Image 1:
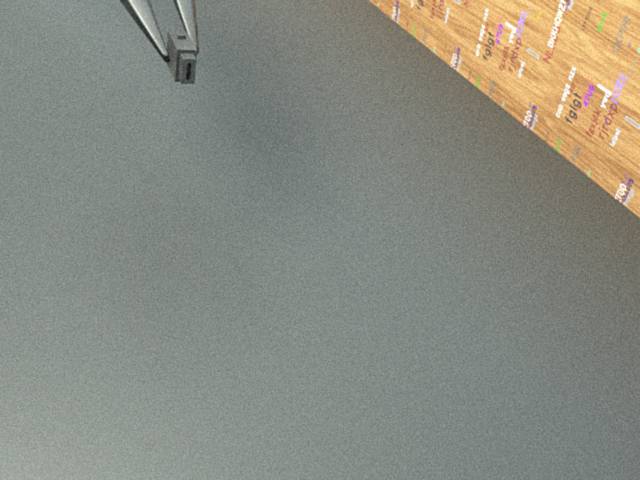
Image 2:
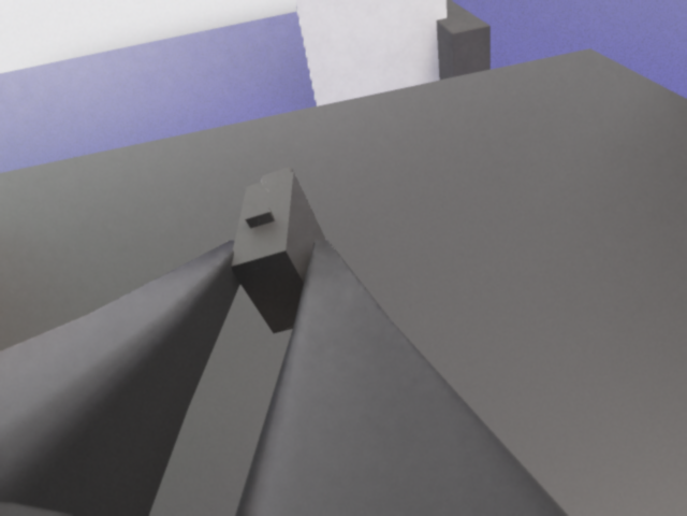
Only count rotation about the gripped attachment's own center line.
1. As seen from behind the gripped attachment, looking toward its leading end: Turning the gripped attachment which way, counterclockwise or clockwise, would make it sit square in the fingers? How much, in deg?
clockwise, 19.3°

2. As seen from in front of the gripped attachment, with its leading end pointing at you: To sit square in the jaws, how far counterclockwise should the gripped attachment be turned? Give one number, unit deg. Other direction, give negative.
19.3

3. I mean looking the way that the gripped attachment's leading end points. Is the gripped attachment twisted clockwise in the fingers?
no

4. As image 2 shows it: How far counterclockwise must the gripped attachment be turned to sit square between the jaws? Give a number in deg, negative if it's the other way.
-19.3
